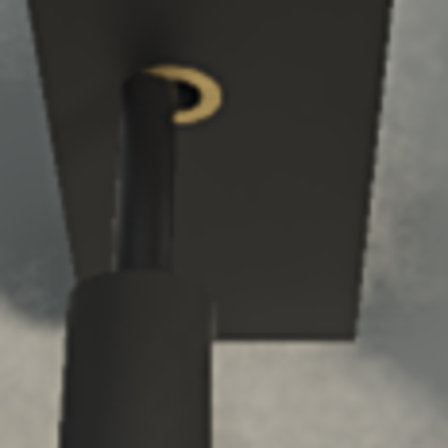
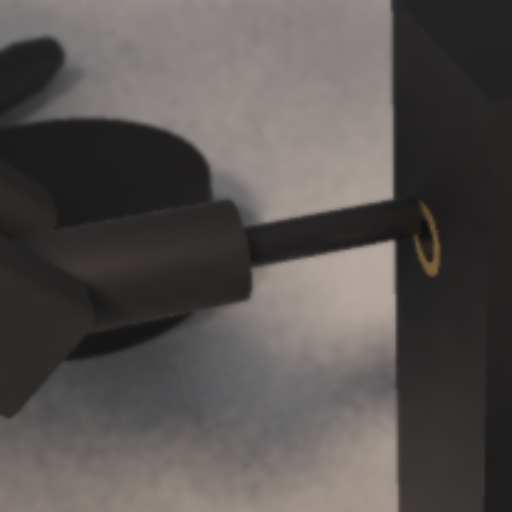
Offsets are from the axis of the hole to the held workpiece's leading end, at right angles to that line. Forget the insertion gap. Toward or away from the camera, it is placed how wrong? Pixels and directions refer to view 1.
Too much toward the camera
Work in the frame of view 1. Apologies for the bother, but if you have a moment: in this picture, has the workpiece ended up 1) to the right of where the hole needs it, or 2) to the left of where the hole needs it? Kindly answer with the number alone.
2
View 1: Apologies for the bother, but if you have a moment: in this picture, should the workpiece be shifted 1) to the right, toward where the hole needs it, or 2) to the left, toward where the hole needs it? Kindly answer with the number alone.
1
